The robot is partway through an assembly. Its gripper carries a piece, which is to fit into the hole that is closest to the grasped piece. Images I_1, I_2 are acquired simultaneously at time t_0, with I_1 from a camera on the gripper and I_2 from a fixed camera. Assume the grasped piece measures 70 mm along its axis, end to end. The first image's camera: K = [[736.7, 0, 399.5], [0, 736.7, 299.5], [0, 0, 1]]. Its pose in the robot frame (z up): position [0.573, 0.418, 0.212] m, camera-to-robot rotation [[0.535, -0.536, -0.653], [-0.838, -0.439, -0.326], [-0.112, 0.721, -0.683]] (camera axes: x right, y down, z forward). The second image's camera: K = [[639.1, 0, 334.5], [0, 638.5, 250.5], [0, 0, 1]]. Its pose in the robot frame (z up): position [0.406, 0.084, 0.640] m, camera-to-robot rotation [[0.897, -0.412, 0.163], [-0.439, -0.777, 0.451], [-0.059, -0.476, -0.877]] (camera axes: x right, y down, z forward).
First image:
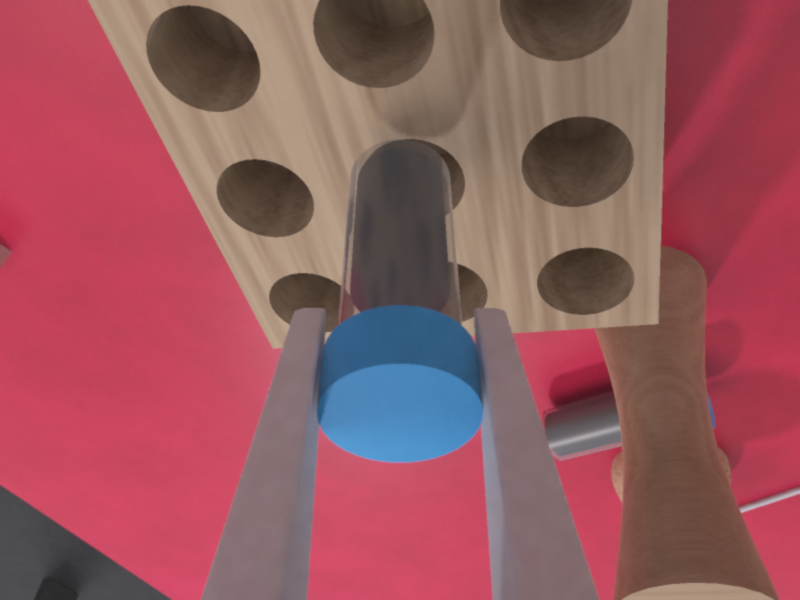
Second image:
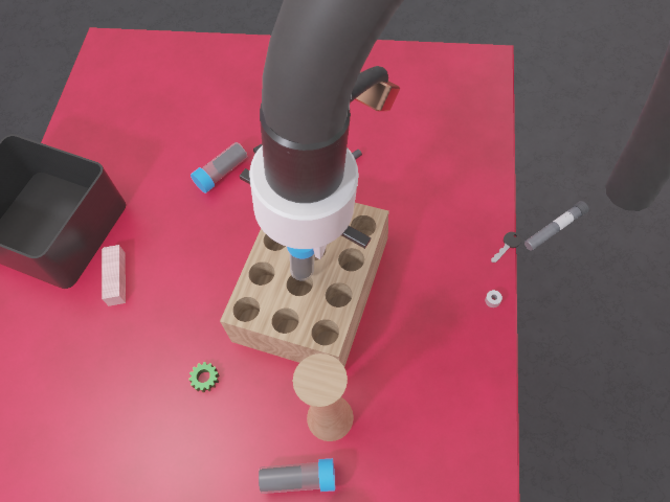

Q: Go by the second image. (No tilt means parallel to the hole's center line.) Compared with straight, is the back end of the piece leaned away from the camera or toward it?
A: Toward the camera
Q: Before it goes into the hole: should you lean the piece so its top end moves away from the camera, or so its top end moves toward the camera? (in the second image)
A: away
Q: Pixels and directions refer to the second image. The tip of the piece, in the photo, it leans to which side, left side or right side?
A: left
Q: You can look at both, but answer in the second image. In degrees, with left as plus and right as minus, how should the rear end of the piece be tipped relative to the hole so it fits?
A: +5.6°
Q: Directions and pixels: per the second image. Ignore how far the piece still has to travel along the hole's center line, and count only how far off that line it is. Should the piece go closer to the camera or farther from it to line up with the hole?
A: Closer
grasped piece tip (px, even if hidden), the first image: [400, 179]
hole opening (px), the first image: [413, 183]
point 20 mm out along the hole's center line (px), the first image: [404, 233]
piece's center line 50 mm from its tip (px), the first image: [400, 333]
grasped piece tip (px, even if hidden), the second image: [302, 270]
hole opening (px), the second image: [299, 284]
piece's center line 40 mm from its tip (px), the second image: [302, 252]
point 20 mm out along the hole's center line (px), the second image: [297, 275]
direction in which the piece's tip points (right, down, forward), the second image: [-0.05, 0.44, 0.89]
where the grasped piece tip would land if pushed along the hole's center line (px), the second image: [303, 275]
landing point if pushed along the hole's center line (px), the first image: [405, 150]
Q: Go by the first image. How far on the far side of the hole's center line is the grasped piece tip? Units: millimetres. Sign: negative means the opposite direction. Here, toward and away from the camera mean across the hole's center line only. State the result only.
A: -9.5
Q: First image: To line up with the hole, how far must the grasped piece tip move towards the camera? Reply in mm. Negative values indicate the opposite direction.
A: -9.5
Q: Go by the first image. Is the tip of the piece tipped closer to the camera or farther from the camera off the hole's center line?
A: farther
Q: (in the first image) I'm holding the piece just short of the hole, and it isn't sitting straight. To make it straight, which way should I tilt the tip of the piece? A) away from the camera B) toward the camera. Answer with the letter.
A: B
